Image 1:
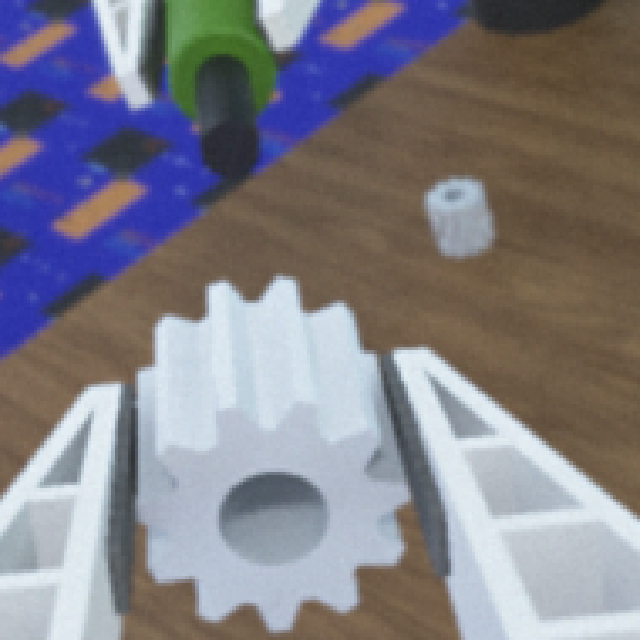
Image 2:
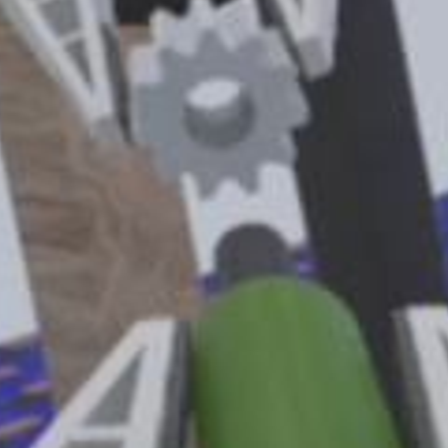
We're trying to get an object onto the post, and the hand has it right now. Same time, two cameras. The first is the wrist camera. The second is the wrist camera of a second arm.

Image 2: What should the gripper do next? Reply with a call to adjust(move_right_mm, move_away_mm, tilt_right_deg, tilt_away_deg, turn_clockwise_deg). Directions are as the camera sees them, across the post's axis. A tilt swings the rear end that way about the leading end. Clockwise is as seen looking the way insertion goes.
adjust(-0.1, -0.5, 0, 0, 0)
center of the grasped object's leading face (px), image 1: (258, 385)
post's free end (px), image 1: (230, 150)
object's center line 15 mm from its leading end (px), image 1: (268, 472)
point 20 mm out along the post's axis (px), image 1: (238, 216)
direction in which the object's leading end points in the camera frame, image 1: [-0.04, -0.42, 0.90]
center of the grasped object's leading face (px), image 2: (218, 115)
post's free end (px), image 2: (251, 259)
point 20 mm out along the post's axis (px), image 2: (237, 199)
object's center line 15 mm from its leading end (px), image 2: (212, 87)
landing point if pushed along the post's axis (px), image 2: (253, 264)
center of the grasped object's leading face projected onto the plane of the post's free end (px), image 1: (231, 153)
